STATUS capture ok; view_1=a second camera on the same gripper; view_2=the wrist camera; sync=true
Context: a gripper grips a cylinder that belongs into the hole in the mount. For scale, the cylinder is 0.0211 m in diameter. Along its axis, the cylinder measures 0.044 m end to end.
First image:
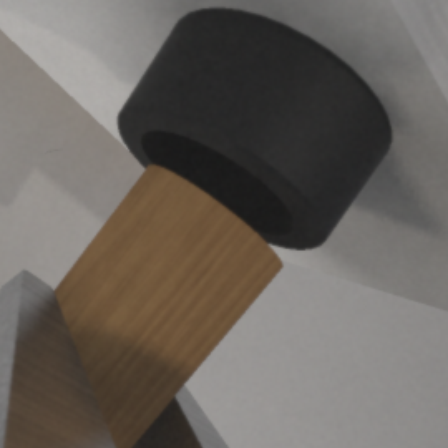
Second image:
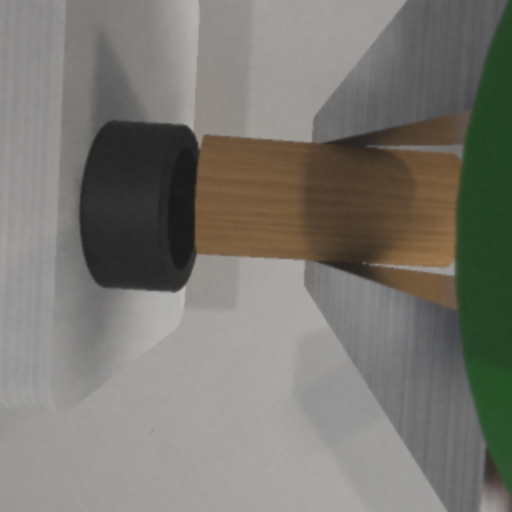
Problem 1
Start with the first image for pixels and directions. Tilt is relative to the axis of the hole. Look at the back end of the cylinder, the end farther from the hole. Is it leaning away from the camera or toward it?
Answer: Away
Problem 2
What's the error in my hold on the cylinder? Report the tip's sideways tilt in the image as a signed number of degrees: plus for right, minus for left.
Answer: 5°
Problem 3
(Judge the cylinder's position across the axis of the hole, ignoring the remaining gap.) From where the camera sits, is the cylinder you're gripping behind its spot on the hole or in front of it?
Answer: Behind
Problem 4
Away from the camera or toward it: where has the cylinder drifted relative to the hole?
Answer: Away from it
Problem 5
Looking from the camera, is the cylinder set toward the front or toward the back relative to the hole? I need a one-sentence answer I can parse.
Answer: It is set toward the back.
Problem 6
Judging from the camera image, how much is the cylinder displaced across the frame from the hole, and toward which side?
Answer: 2.2 mm toward the right
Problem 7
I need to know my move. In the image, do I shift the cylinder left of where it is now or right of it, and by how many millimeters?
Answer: Left of it, 2.2 mm
